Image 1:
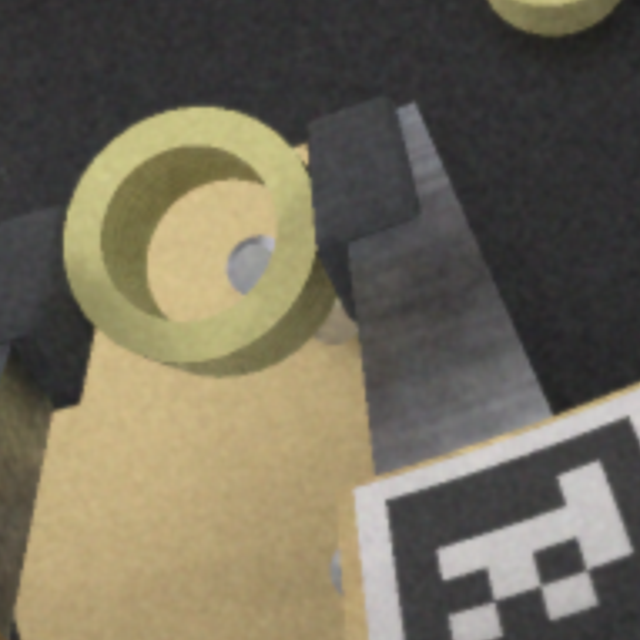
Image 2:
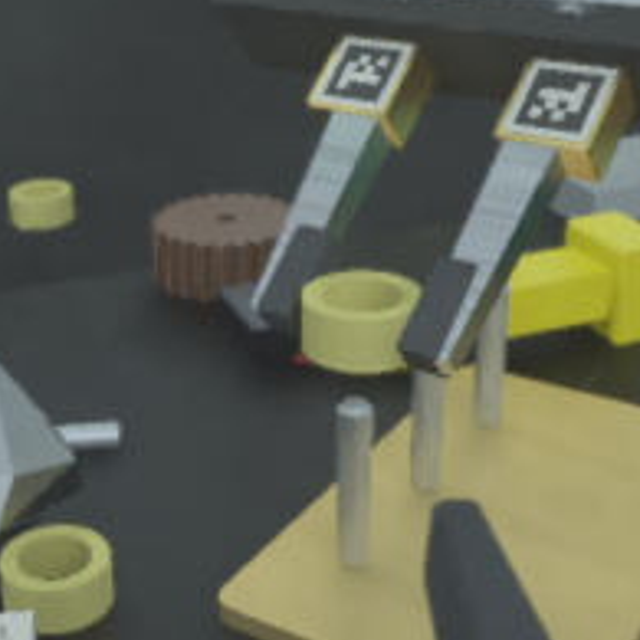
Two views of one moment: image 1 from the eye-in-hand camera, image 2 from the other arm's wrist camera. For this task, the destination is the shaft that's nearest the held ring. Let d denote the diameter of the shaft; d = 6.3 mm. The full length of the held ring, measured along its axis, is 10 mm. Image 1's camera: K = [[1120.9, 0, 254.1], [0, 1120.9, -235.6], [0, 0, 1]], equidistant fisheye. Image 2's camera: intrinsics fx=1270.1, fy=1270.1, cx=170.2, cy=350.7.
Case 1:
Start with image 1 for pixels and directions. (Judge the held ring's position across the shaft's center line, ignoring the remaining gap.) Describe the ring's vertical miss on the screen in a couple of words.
Too far down

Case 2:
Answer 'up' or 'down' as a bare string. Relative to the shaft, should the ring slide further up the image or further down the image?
up

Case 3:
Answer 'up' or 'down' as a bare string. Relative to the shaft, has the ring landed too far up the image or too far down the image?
down

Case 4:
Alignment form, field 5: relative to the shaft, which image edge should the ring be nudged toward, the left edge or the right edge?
Left edge

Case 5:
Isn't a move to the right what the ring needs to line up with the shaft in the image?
No
